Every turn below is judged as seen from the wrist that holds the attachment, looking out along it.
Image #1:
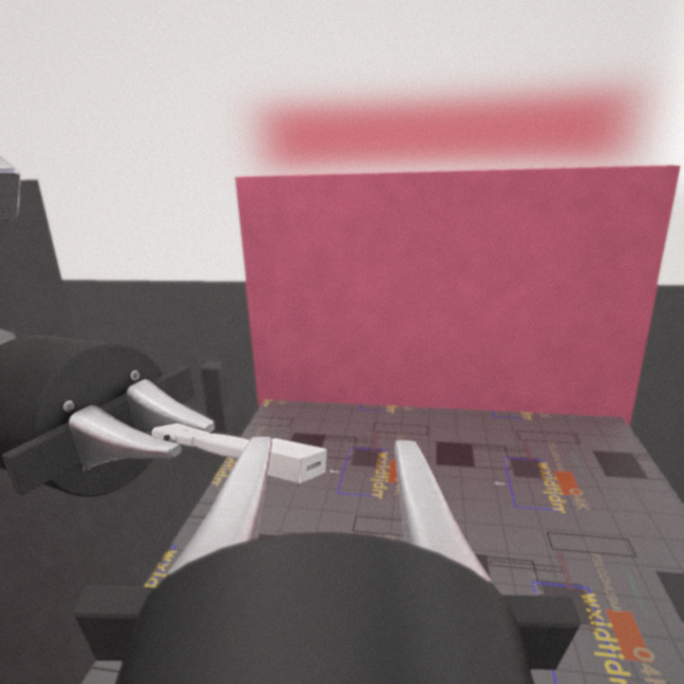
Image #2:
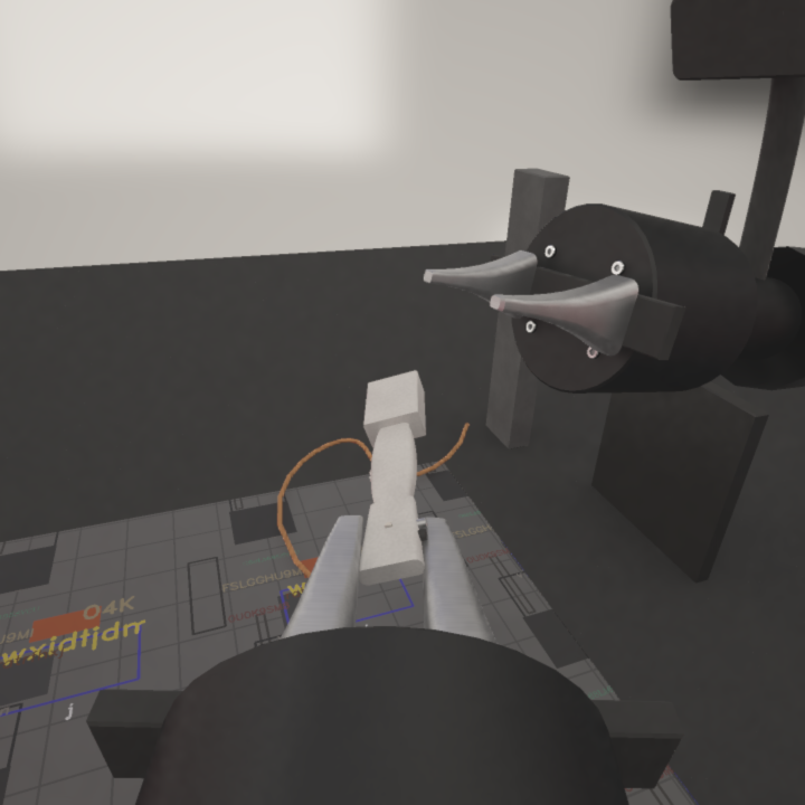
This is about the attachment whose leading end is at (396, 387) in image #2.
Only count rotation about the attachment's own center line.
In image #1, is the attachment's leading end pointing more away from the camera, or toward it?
toward
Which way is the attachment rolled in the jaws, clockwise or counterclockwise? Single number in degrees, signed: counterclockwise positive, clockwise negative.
19
